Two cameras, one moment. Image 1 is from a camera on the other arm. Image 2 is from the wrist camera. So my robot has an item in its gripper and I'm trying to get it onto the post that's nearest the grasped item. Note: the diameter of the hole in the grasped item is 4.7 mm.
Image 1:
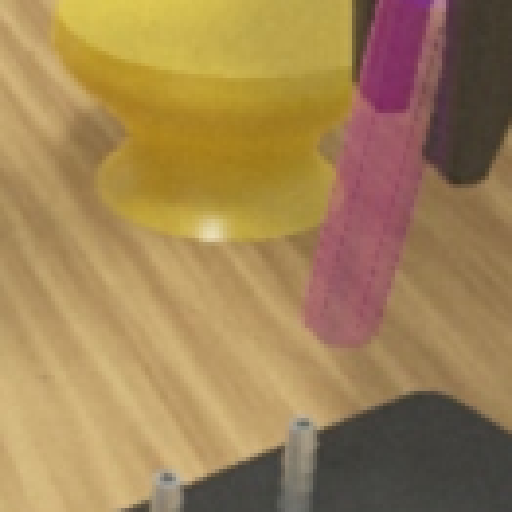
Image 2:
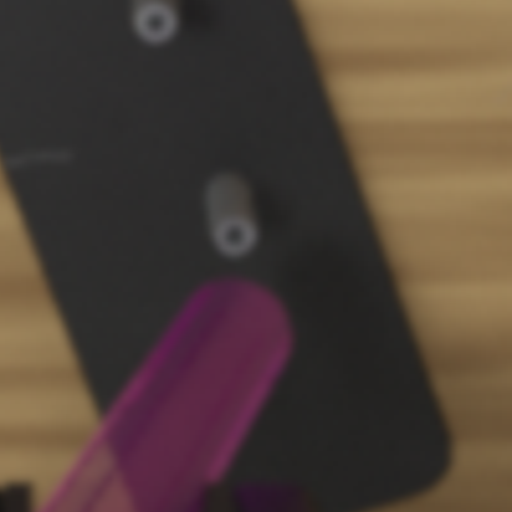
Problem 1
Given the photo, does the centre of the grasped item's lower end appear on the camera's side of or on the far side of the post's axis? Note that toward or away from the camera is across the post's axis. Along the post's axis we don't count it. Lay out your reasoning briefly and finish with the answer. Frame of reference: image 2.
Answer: Image 2: leading end at (237, 330), post at (235, 236)
Image 1: leading end at (340, 322), post at (302, 423)
Let g be the gap along the axis, d the offset away from image 2's camera, and s the offset to the right in image 2
s ≈ -1.1 mm
In image 2 it looks 8.1 mm out along the axis: 0.33 g + 0.94 d + 0.01 s = 8.1
In image 1 it looks 13.1 mm out along the axis: 0.85 g + 0.29 d + 0.44 s = 13.1
Solving: g = 14.8 mm, d = 3.4 mm
Final answer: far side

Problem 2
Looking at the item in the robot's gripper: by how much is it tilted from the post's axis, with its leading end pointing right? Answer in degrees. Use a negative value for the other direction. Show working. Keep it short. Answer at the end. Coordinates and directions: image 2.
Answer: Leading end at (237, 330)
30 mm back along its center line: (146, 473)
If it were straight, that would be at (259, 482)
The difference has a component of 110.1 px left
At about 13.39 px/mm, that's 110.1 / 13.39 = 8.2 mm
Its tail end leans asin(8.2 / 30) = 16° that way, so its leading end points right
Final answer: 16

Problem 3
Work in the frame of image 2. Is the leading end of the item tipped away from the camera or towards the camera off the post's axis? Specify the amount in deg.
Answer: 3° away

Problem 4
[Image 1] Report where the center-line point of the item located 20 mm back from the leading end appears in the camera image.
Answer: (372, 202)

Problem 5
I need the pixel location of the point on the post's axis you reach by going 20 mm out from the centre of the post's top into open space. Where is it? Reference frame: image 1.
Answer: (315, 286)

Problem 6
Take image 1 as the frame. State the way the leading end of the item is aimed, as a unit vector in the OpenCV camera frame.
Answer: [-0.09, 0.68, 0.73]

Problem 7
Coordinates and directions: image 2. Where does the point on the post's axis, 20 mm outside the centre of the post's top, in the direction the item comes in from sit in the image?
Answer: (247, 314)

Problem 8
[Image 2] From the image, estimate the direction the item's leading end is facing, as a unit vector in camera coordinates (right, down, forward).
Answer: [0.28, -0.16, 0.95]

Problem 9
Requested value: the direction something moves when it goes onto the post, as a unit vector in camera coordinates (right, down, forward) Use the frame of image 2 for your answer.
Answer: [0.00, -0.17, 0.98]

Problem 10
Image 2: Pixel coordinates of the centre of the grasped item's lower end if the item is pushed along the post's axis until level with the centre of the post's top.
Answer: (228, 271)

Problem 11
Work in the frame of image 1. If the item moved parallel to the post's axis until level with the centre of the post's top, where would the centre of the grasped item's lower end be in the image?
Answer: (329, 422)
